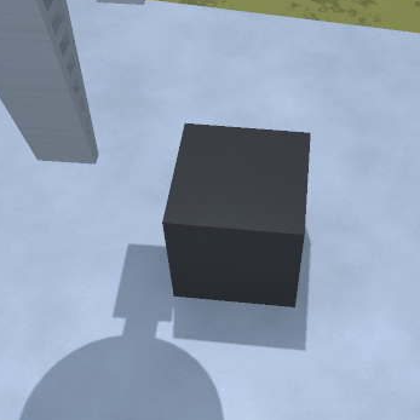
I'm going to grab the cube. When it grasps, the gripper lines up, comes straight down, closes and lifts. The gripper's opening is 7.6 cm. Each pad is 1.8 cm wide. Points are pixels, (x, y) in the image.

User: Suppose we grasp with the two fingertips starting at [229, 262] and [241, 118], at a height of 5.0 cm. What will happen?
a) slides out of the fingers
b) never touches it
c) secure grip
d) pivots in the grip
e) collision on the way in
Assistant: c
